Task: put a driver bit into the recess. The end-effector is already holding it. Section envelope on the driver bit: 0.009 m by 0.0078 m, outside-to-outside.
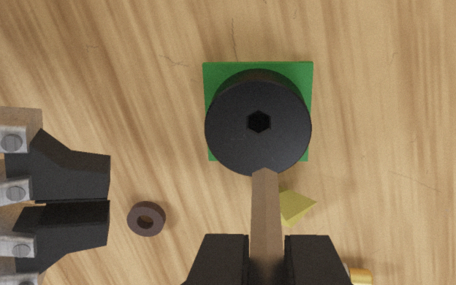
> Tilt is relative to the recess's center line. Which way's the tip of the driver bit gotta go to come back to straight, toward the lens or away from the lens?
Away

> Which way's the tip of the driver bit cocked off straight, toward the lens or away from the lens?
Toward

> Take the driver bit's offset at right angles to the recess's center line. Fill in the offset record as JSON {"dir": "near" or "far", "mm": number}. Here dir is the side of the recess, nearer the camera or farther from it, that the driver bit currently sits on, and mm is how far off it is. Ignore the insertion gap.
{"dir": "far", "mm": 4.0}

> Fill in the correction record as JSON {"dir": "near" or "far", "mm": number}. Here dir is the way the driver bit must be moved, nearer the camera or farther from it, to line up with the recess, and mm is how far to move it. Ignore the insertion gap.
{"dir": "near", "mm": 4.0}

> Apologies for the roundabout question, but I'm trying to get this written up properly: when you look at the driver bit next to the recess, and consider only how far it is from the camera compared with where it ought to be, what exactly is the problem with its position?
It's too far from the camera

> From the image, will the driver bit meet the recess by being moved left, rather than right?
Yes

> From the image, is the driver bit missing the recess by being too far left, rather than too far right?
No
